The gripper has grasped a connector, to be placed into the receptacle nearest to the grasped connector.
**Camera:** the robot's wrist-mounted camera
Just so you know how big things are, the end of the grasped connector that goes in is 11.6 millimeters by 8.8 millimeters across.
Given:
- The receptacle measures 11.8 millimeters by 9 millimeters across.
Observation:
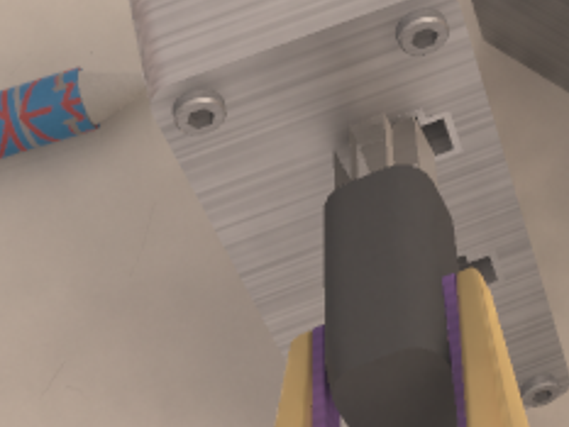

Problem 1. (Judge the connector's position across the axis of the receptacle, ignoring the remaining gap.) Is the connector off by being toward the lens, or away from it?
Toward the lens, 3 mm.
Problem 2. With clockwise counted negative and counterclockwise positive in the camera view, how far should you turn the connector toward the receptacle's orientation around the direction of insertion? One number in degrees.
-8°
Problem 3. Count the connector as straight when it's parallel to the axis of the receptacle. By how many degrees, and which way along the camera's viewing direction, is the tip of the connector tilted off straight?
17° away from the camera
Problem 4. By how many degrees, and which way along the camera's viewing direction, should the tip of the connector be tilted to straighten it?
17° toward the camera
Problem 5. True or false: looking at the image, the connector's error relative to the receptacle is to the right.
False
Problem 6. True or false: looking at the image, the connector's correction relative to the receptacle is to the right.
True
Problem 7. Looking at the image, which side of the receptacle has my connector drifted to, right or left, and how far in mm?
Left, 3 mm
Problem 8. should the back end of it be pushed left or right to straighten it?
right
